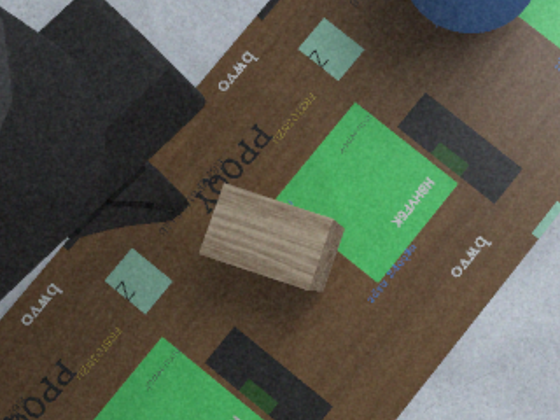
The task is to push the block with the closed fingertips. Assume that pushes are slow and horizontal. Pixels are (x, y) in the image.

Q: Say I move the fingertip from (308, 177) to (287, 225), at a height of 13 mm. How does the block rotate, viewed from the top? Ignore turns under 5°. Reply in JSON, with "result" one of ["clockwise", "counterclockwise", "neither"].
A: {"result": "neither"}
